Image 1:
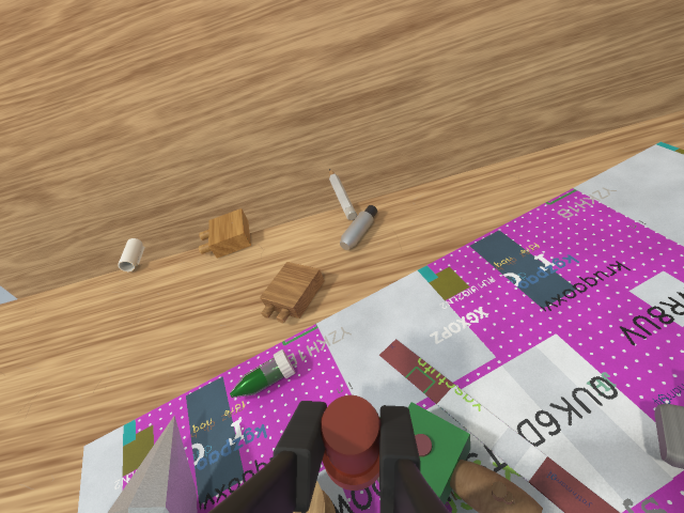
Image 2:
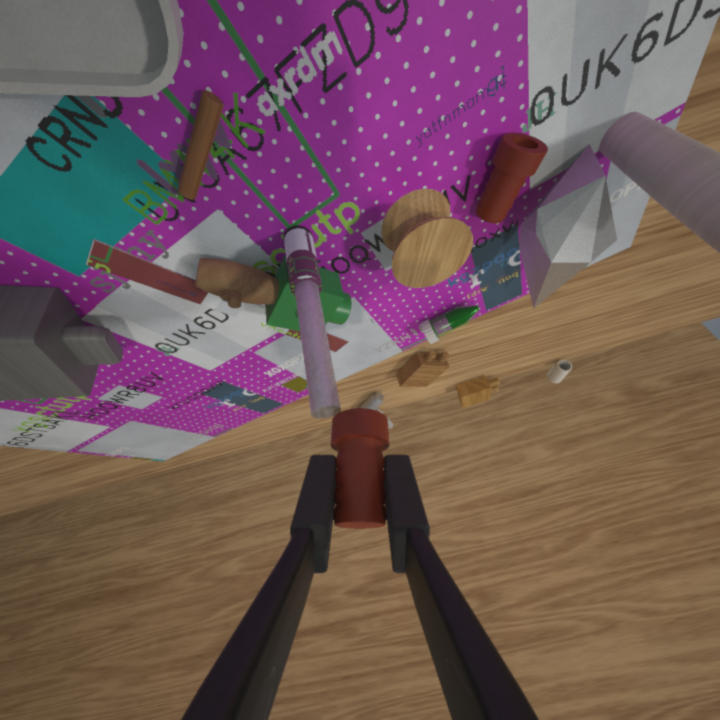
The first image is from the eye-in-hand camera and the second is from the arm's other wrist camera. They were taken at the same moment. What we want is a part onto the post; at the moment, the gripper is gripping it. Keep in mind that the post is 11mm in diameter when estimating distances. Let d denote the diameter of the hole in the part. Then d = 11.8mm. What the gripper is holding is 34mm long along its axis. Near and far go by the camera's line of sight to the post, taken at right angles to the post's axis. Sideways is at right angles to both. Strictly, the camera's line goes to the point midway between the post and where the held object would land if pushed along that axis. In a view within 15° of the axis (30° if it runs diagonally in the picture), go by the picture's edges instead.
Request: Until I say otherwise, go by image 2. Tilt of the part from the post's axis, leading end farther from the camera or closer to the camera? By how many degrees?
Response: farther, 5 deg
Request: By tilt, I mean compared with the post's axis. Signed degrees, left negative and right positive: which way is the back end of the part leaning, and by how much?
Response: -12°
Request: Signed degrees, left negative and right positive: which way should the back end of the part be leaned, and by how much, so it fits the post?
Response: +12°
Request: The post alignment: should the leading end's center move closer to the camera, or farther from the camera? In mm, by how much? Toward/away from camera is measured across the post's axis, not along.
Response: closer, 3 mm
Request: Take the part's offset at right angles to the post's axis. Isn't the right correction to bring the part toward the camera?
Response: Yes
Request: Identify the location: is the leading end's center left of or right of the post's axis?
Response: right
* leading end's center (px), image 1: (353, 455)
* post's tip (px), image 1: (390, 469)
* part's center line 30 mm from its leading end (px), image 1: (350, 427)
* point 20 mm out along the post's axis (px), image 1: (379, 448)
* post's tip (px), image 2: (326, 412)
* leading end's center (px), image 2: (360, 420)
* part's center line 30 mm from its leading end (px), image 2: (360, 511)
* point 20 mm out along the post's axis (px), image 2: (335, 468)
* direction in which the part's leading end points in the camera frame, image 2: [0.00, -0.81, 0.59]
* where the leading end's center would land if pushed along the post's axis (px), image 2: (357, 409)
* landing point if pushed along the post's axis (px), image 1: (357, 459)
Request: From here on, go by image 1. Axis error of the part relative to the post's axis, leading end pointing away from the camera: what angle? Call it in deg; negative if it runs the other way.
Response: +11
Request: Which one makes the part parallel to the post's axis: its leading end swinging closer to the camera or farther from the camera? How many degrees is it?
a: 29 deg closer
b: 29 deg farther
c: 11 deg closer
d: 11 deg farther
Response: c
